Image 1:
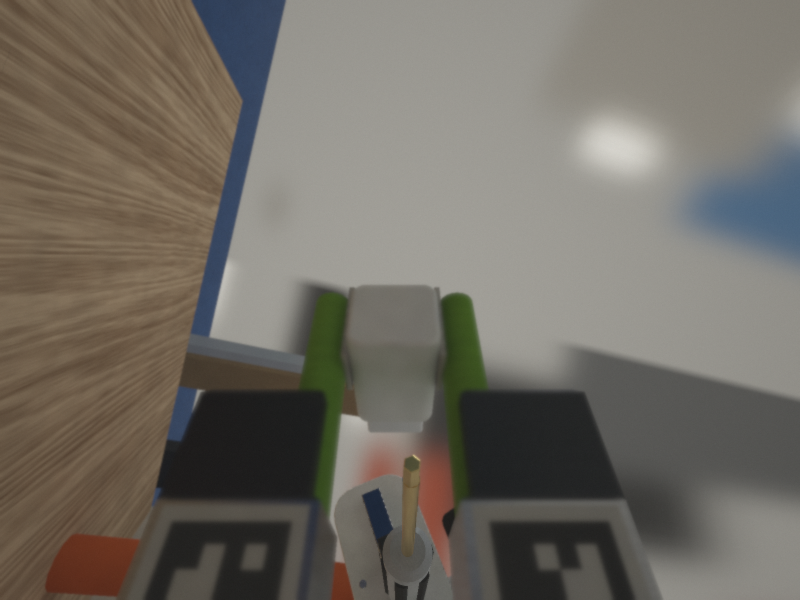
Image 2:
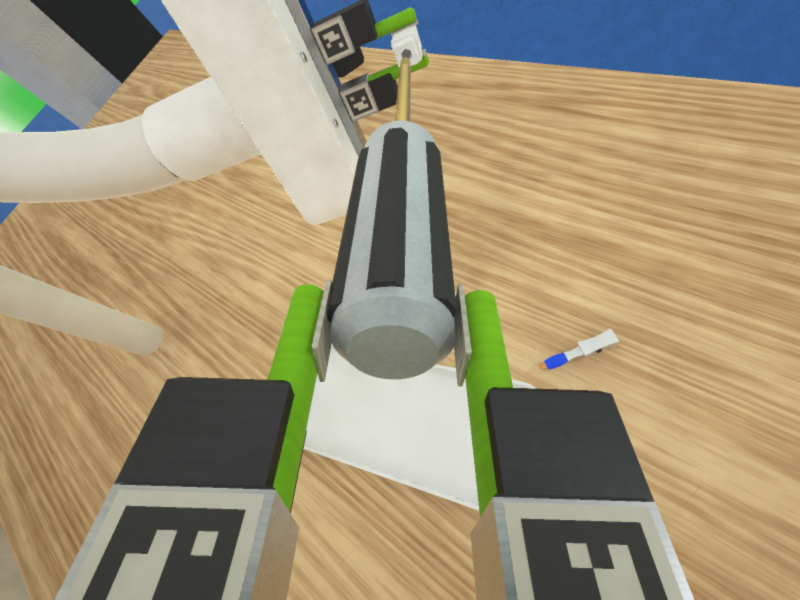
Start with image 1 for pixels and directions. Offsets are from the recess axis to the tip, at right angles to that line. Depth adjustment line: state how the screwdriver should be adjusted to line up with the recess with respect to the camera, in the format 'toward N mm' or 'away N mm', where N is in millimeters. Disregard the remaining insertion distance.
toward 1.4 mm
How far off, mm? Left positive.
-4.0 mm
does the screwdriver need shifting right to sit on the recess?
no
